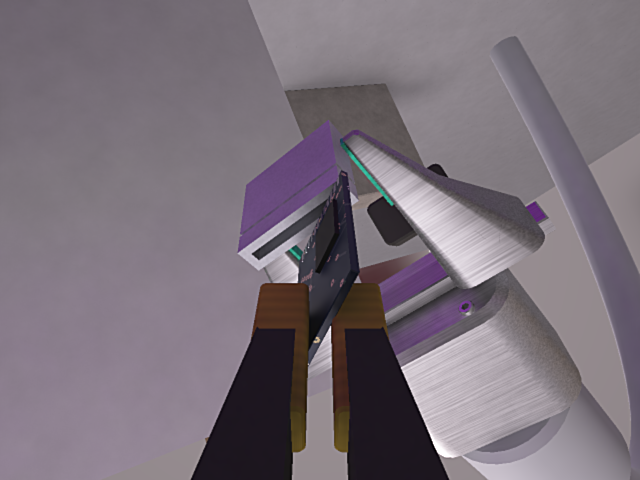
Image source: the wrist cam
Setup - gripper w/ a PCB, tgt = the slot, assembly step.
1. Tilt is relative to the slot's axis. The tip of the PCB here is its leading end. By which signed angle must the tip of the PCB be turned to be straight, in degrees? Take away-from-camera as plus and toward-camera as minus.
-7°
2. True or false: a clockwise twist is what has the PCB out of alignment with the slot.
False
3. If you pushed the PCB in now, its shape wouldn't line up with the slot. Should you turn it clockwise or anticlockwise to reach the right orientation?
Turn it clockwise.
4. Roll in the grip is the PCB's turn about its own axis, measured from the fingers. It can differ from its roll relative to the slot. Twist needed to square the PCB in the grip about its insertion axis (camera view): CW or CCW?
CCW
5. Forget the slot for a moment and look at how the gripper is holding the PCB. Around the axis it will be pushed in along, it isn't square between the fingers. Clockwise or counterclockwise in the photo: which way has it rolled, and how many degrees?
clockwise, 22 degrees
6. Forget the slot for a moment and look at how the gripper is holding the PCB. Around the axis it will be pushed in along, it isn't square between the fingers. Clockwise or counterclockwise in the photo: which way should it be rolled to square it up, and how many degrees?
counterclockwise, 22 degrees
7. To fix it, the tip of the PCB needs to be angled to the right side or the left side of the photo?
It needs to be angled to the left side.
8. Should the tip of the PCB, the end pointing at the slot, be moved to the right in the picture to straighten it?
No
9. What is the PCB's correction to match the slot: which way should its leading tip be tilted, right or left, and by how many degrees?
Left, 3 degrees
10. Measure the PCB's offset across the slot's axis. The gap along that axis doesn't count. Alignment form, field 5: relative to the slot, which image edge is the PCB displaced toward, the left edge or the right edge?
Right edge
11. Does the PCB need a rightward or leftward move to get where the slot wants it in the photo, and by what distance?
Leftward, 6 mm
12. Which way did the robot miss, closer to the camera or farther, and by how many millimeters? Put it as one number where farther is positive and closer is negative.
-3 mm
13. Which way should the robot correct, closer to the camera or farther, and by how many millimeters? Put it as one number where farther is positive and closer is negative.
+3 mm
